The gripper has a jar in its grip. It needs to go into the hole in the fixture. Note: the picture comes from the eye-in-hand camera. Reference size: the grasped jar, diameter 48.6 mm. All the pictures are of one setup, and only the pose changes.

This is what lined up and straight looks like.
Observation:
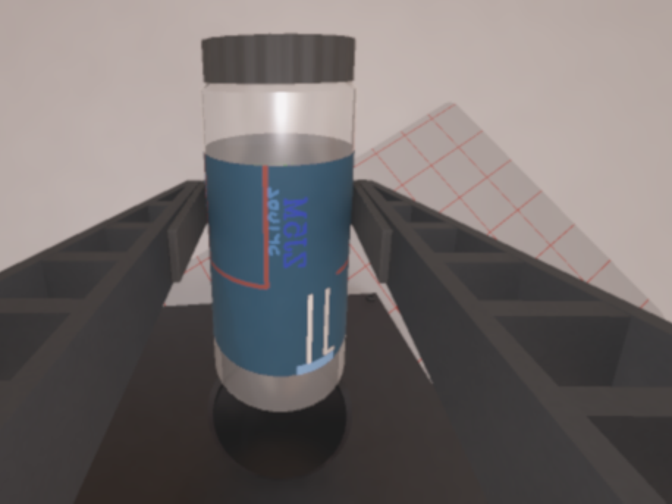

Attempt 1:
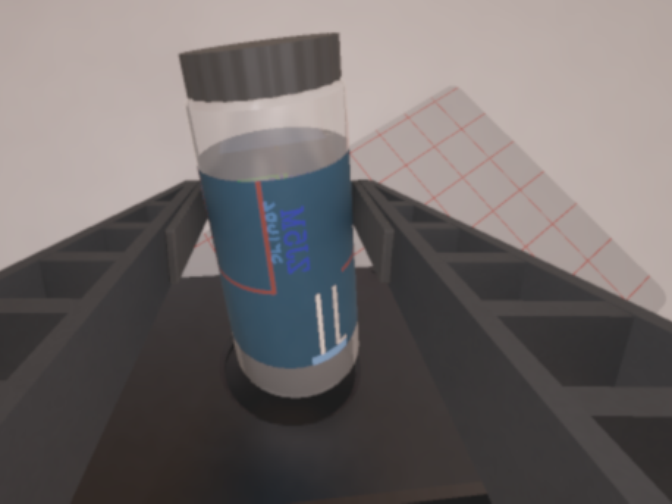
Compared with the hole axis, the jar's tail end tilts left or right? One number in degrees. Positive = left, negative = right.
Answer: 6
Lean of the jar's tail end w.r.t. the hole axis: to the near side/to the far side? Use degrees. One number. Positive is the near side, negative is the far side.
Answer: 7
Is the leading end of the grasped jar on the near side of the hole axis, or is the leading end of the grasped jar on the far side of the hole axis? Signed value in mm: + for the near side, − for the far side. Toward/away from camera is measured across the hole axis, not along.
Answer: -0.3
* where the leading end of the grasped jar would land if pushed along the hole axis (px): [296, 357]
